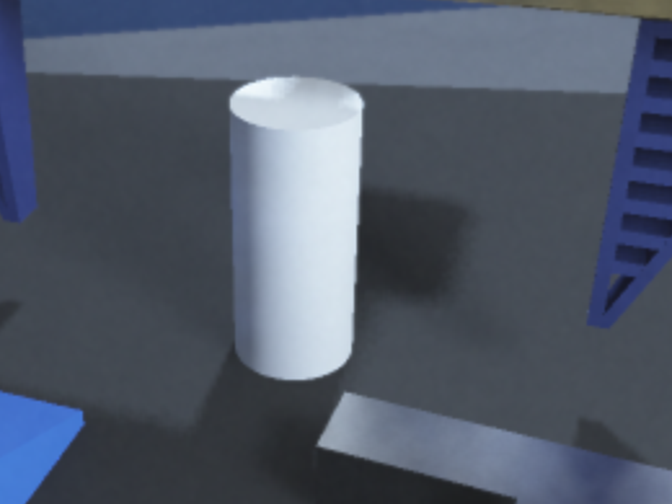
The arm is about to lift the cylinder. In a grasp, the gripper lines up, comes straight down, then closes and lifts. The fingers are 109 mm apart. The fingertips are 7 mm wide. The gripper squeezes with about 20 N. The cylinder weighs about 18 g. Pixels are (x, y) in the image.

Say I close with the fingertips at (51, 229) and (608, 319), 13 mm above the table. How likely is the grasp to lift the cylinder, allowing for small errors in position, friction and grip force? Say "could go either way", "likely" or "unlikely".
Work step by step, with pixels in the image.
Way in: clear.
The fingers overlap it by 37 mm from their tips.
Width at the pads: 21 mm
Once gripped, the pads press on it about 5° from head-on.
Weight: about 18 g
Center of mass: (294, 230), 6 mm horizontally from the middle of where it's gripped
The pads can hold that.
Answer: likely
